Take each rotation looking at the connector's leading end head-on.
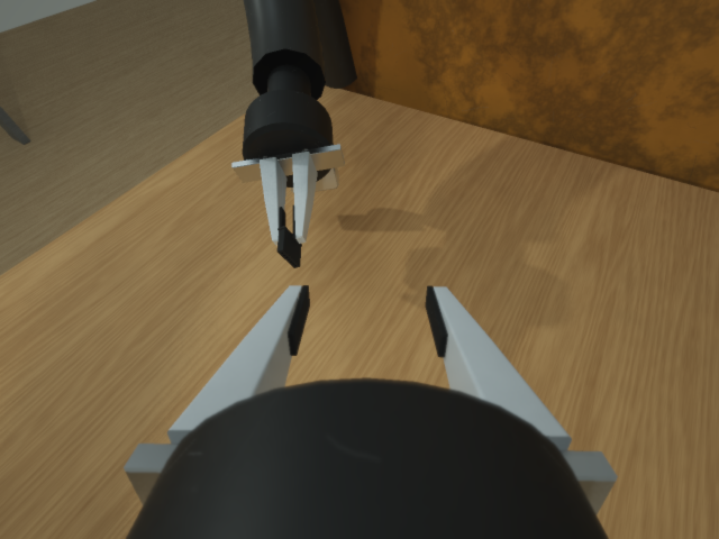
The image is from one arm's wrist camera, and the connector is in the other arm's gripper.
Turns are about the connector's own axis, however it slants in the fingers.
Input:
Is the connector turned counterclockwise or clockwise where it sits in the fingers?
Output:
counterclockwise

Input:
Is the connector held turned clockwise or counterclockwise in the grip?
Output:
counterclockwise
